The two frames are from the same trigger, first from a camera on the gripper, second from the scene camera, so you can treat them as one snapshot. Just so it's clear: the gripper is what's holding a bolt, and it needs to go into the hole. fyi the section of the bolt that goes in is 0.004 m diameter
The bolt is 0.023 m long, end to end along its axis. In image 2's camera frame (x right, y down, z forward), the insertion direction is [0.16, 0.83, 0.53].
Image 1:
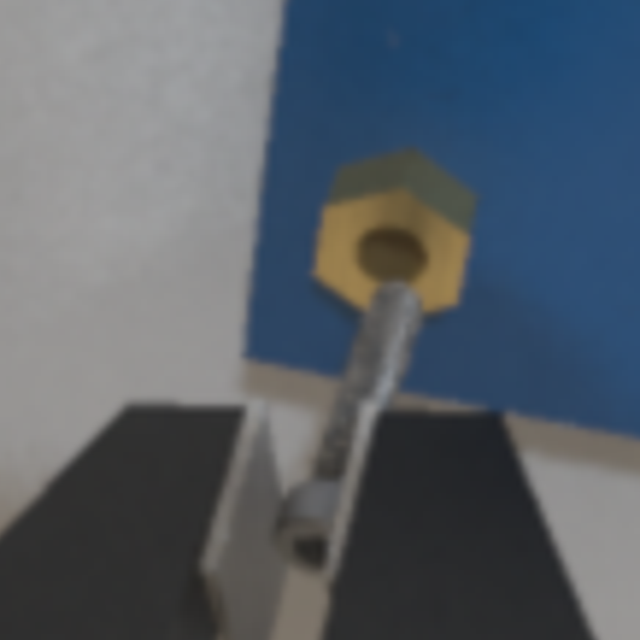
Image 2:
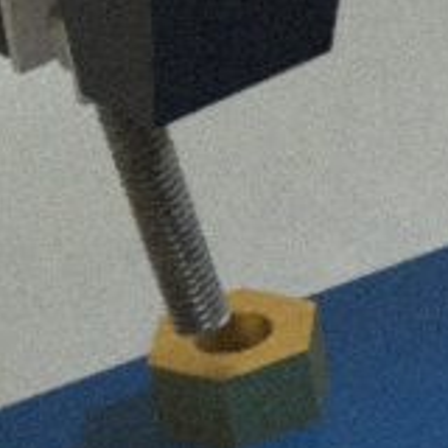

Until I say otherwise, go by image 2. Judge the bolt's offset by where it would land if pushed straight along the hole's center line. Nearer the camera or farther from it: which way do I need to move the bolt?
Farther from it.

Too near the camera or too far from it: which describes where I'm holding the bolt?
Too near the camera.

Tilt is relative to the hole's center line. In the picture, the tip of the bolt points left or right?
right

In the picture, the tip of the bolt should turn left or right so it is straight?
left

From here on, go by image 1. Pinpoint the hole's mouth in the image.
(390, 256)

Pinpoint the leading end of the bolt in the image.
(397, 302)

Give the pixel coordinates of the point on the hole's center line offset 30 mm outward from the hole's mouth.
(314, 555)

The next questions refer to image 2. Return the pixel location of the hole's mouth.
(232, 332)

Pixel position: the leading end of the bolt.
(202, 322)

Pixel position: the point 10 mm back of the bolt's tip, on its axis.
(155, 188)

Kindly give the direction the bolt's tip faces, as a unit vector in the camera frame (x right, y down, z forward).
[0.28, 0.81, 0.51]

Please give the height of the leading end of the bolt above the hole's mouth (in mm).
2 mm

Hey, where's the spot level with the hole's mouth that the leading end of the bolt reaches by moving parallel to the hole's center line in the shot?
(207, 351)

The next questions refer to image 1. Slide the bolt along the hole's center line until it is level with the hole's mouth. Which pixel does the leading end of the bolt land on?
(402, 284)

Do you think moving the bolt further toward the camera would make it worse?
No

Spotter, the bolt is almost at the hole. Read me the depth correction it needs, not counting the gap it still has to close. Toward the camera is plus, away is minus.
+2 mm
